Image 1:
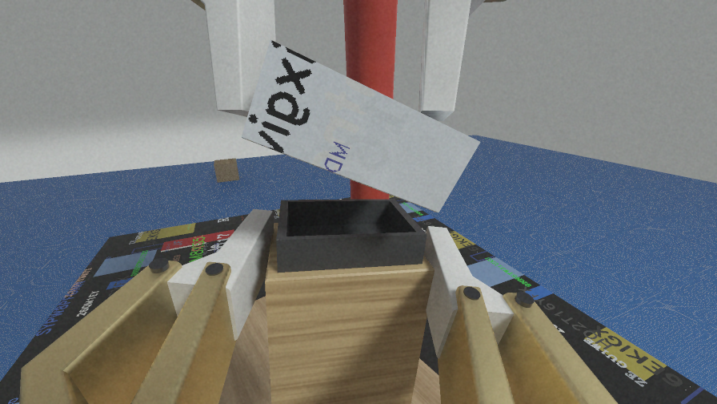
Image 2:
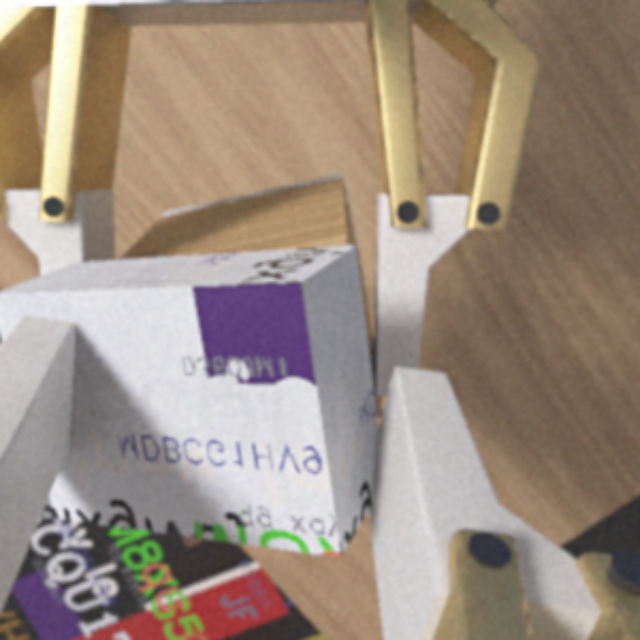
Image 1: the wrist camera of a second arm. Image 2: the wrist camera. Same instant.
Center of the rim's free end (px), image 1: (346, 215)
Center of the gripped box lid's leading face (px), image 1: (343, 158)
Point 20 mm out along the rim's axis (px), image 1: (349, 163)
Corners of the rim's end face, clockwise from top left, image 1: (280, 199), (394, 198), (427, 234), (276, 240)
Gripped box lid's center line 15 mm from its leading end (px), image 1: (363, 111)
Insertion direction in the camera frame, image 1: [-0.07, 0.94, 0.35]
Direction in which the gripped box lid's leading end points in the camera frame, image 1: [-0.41, 0.85, 0.33]
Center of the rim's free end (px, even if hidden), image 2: (231, 375)
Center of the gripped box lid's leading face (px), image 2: (222, 365)
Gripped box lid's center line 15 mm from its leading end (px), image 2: (175, 400)
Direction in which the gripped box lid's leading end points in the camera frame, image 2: [0.44, -0.26, 0.86]
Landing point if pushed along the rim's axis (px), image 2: (238, 317)
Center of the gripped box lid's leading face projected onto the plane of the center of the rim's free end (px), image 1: (339, 229)

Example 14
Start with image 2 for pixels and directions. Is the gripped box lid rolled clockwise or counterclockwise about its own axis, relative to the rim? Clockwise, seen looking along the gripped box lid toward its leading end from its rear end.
Clockwise

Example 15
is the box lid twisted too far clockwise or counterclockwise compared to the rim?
clockwise

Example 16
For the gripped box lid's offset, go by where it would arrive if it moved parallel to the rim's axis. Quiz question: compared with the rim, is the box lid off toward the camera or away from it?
Toward it

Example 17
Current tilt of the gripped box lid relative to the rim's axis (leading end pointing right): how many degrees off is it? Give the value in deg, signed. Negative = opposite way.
19.3

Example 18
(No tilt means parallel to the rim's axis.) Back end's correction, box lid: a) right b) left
a

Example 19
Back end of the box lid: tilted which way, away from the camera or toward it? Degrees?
Away from the camera, 6.3°

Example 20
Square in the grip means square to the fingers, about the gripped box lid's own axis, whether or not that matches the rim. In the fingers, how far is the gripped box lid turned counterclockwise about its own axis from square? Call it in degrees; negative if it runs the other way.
18.3
